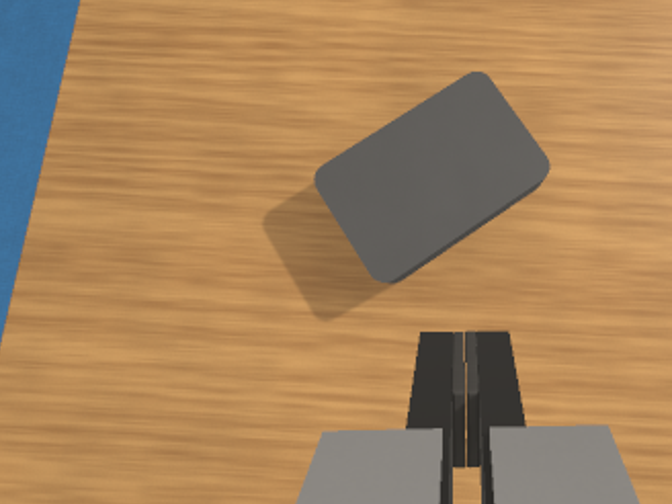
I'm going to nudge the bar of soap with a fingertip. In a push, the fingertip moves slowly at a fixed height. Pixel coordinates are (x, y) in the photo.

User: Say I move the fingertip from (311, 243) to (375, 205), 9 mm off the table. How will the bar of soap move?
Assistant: It slides along with almost no turn.
